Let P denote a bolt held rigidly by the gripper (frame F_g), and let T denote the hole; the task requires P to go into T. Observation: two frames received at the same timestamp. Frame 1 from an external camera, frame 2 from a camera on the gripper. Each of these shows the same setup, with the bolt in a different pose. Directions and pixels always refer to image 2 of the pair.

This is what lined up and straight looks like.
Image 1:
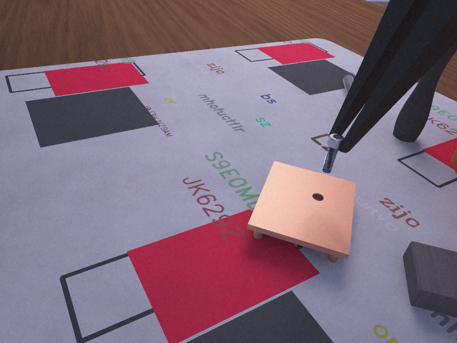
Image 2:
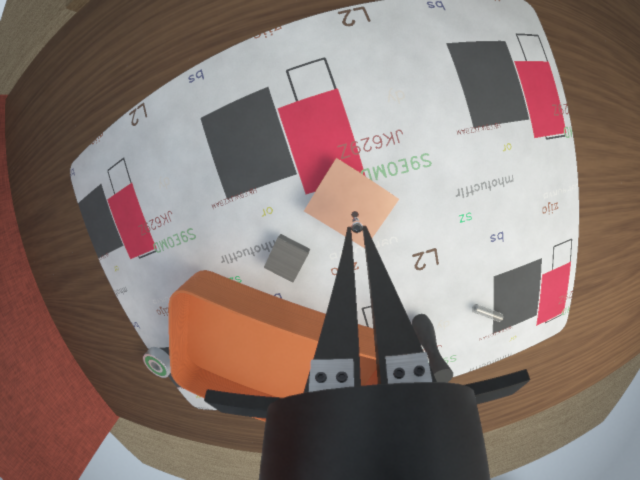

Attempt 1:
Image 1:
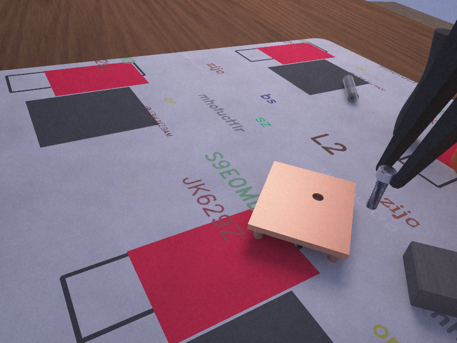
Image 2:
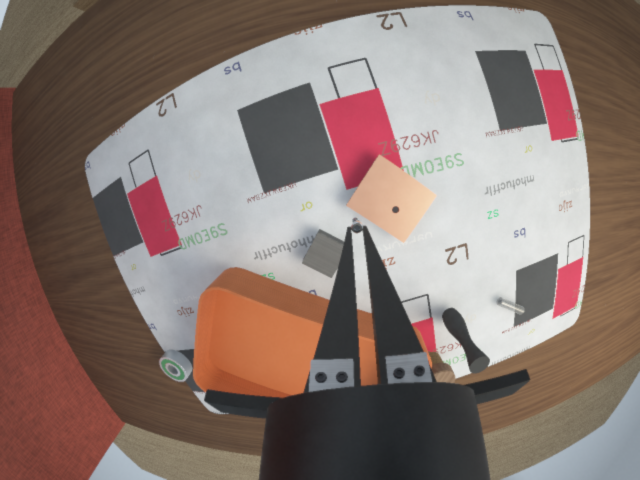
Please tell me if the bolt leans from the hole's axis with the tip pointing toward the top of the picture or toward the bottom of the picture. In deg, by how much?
Up, 1 degree

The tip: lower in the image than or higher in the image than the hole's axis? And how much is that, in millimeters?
Lower, 4.4 mm

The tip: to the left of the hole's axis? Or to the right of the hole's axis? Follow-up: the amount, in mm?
Left, 34.5 mm

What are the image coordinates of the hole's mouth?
(395,209)

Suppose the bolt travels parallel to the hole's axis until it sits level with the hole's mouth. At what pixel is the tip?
(354,213)

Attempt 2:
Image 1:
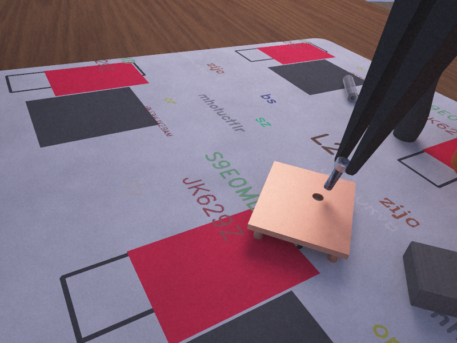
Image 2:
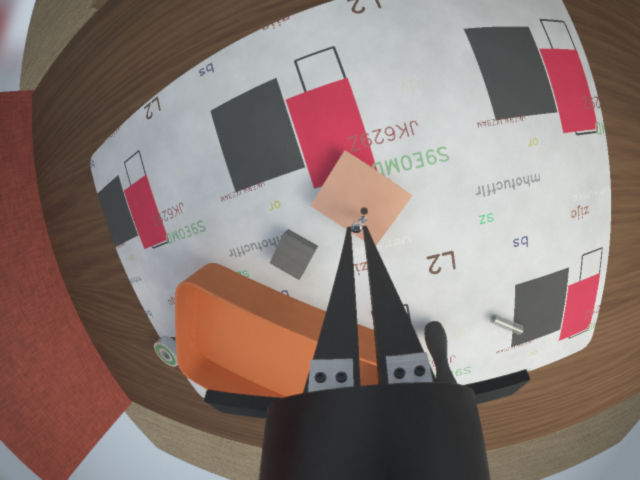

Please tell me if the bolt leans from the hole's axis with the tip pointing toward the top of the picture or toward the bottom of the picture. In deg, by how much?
Up, 5 degrees

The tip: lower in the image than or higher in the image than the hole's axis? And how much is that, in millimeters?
Lower, 4.3 mm

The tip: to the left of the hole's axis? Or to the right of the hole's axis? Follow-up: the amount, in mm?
Right, 0.3 mm

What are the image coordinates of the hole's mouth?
(363,211)

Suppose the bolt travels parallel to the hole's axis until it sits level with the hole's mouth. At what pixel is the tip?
(364,216)

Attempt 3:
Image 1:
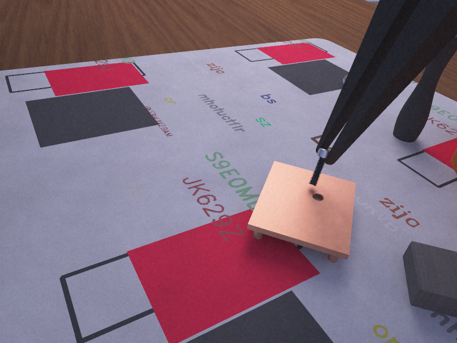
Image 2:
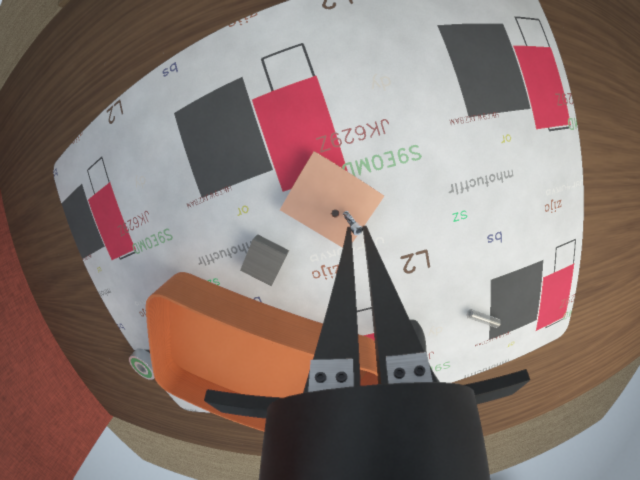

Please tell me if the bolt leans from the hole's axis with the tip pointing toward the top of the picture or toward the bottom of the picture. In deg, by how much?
Up, 21 degrees

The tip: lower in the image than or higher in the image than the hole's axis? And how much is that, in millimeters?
Higher, 0.8 mm

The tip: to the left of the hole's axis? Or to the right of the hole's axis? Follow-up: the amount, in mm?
Right, 7.6 mm

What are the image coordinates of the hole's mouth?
(335,213)

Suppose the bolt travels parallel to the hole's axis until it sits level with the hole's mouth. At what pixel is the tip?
(345,212)
